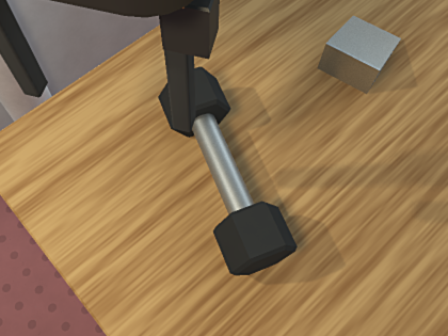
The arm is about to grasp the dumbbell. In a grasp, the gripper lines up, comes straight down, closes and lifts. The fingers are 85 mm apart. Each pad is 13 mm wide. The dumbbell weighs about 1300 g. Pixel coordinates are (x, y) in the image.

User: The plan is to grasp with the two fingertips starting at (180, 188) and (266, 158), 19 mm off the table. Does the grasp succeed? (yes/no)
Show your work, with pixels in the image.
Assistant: Way in: clear.
The fingers overlap it by 20 mm from their tips.
Width at the pads: 23 mm
Once gripped, the pads press on it head-on.
Weight: about 1300 g
Center of mass: (222, 166), 4 mm horizontally from the middle of where it's gripped
The pads can hold that.
Answer: yes
